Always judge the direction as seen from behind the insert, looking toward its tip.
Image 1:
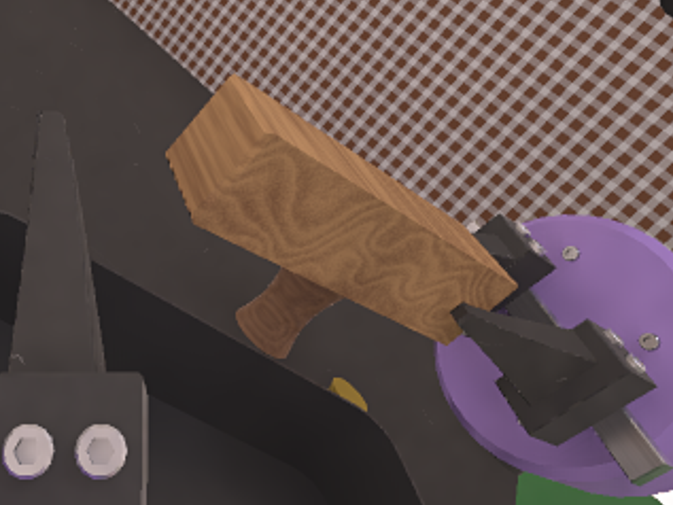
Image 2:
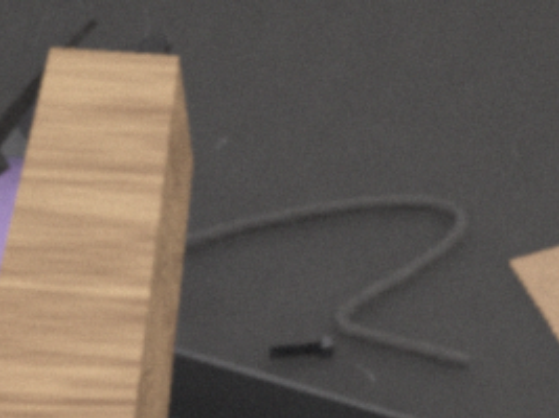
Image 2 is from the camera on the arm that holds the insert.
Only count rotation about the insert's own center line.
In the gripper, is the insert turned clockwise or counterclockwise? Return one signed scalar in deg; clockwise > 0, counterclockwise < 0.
+4.1
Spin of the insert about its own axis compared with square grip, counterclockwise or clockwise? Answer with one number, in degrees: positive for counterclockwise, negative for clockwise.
-4.1
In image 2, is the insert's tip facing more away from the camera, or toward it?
Away
